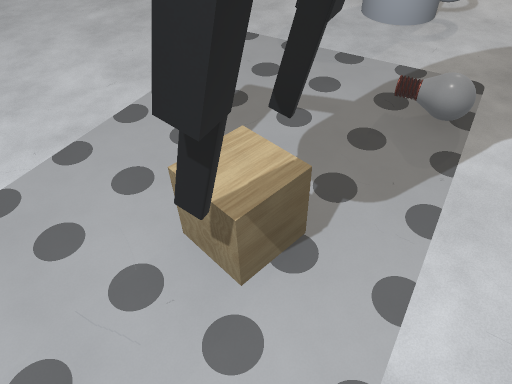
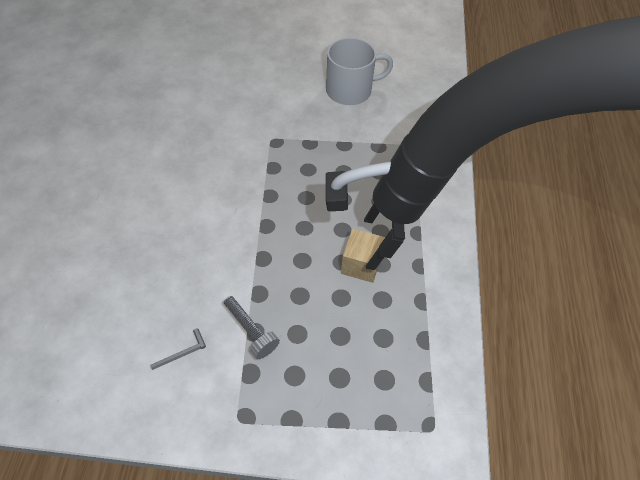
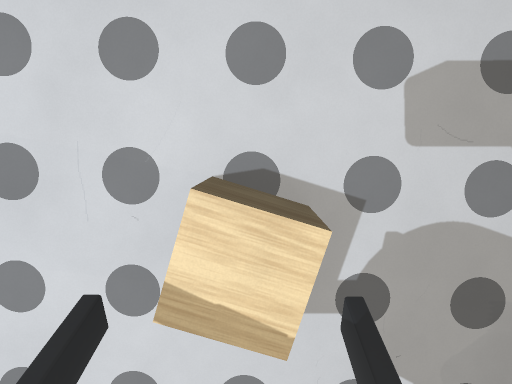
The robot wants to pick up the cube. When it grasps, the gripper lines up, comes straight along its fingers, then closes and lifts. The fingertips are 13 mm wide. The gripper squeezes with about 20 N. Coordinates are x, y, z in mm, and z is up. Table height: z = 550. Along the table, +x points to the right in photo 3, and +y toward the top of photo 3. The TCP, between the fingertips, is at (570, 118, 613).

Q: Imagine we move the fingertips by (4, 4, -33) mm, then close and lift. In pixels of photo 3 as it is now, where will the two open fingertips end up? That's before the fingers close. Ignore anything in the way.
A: (155, 259) and (331, 260)

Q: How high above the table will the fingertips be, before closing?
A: 30 mm

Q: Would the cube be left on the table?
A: No

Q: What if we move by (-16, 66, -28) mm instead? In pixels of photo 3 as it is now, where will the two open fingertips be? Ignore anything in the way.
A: (87, 99) and (283, 100)

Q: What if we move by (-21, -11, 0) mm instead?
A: (39, 346) and (272, 348)

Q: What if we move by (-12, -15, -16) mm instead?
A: (95, 329) and (294, 331)

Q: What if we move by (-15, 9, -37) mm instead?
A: (110, 244) and (281, 245)
